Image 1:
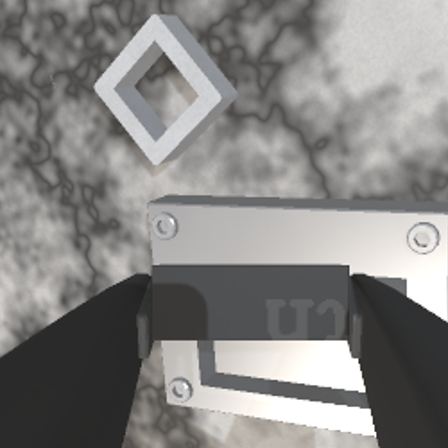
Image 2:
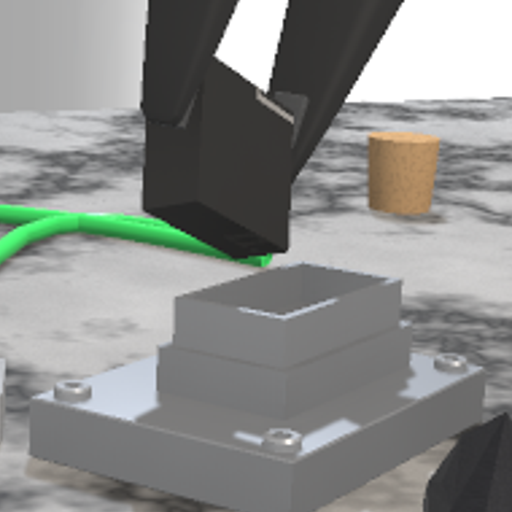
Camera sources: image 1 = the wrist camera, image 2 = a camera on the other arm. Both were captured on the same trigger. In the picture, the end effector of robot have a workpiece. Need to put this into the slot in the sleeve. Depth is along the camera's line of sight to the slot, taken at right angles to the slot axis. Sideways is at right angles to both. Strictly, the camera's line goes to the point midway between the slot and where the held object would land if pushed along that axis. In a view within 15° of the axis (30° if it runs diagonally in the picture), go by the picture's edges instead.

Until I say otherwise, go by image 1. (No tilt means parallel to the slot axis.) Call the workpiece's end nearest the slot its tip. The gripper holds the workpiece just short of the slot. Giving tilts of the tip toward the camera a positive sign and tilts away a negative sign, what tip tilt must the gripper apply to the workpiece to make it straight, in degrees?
+29°
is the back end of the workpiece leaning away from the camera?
no
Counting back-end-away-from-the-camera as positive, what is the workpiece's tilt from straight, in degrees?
-29 degrees
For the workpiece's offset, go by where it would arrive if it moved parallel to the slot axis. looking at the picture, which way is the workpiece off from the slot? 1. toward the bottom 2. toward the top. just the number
2
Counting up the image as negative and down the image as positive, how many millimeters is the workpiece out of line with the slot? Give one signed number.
-13.5 mm
